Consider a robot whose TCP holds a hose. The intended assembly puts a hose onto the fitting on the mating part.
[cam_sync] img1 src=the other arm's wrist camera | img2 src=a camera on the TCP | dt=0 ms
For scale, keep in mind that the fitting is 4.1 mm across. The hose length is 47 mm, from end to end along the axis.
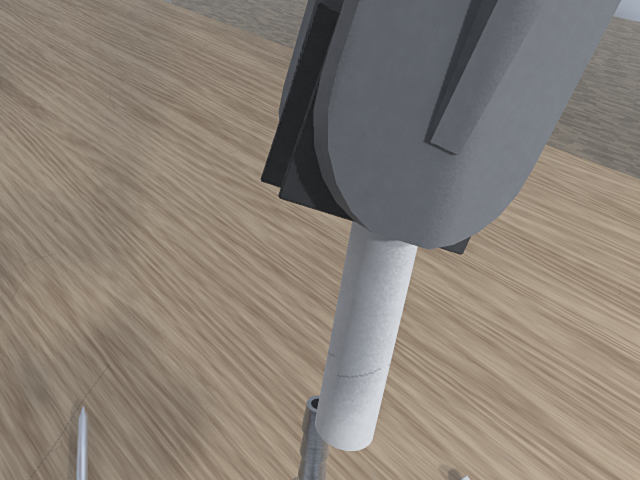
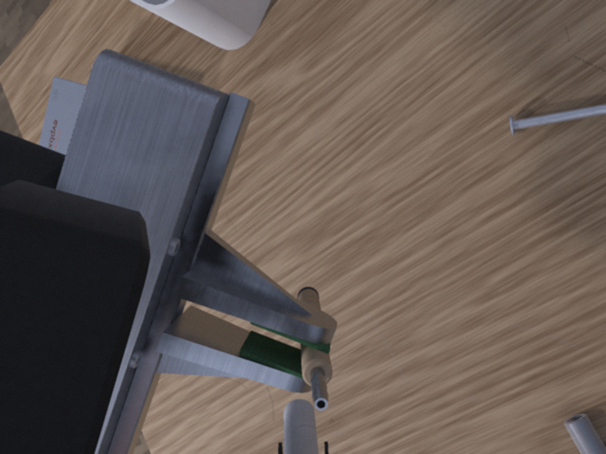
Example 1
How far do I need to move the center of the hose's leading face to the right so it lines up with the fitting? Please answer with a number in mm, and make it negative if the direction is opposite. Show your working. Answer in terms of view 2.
Leading end at (299, 411), fitting at (321, 404)
Gap along the axis ≈ 0.4 mm
Pushed straight on, it lands at (299, 410)
Its miss has a component of 22.4 px to the left
Scale that way ≈ 4.28 px/mm
Offset = 22.4 / 4.28 = 5.2 mm
=> +5.2

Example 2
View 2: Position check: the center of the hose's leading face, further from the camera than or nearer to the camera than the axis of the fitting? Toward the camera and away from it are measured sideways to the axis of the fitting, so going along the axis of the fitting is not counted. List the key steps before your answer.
View 2: leading end at (299, 411), fitting at (321, 404)
View 1: leading end at (343, 428), fitting at (318, 403)
Let g be the gap along the axis, d the offset away from view 2's camera, and s the offset to the right in view 2
s ≈ -5.2 mm
In view 2 it looks 1.0 mm out along the axis: 0.48 g + 0.88 d + 0.04 s = 1.0
In view 1 it looks -2.4 mm out along the axis: 0.76 g + 0.28 d + 0.59 s = -2.4
Solving: g = 0.5 mm, d = 1.1 mm
=> Further

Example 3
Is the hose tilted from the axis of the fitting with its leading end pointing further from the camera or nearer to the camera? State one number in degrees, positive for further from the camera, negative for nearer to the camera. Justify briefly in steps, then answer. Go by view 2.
If it were straight, the hose would be seen about 29° from end-on
It's seen about 34° from end-on
Its back end leans 34 - 29 = 5° further from the camera, so its leading end points nearer to the camera
=> -5

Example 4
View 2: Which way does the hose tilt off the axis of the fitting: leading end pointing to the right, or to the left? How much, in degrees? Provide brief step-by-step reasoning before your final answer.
Leading end at (299, 411)
10 mm back along its center line: (300, 439)
If it were straight, that would be at (300, 435)
The difference has a component of 0.2 px to the right
At about 4.67 px/mm, that's 0.2 / 4.67 = 0.0 mm
Its back end leans asin(0.0 / 10) = 0° that way
=> 0 deg
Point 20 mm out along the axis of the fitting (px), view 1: (331, 262)
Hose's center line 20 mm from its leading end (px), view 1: (376, 273)
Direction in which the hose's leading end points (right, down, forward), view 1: [-0.16, 0.96, 0.23]
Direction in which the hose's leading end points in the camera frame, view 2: [-0.04, -0.25, 0.97]
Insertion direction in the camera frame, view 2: [-0.03, -0.16, 0.99]
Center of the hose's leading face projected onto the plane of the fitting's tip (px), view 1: (343, 431)

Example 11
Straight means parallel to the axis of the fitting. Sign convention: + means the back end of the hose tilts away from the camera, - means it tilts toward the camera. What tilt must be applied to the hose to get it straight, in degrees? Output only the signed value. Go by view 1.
-3
